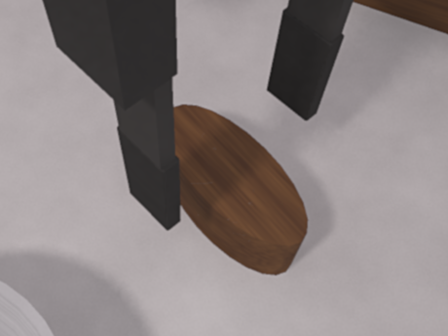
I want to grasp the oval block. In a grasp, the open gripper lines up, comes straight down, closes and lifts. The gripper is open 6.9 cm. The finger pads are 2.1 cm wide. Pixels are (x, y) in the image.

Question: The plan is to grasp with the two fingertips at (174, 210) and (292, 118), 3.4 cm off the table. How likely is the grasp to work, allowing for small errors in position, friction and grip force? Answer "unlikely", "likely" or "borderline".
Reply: unlikely
